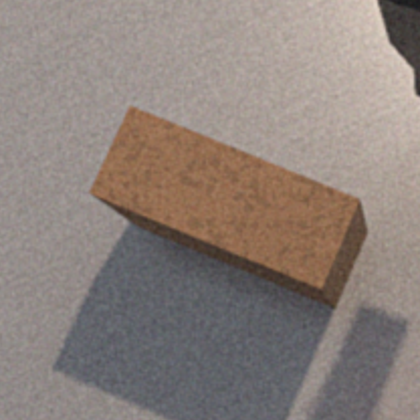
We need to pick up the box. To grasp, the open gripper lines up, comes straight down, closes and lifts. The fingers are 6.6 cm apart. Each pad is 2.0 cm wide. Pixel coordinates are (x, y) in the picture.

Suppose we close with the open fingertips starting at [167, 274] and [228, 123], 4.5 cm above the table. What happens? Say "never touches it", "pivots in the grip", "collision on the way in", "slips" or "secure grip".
secure grip
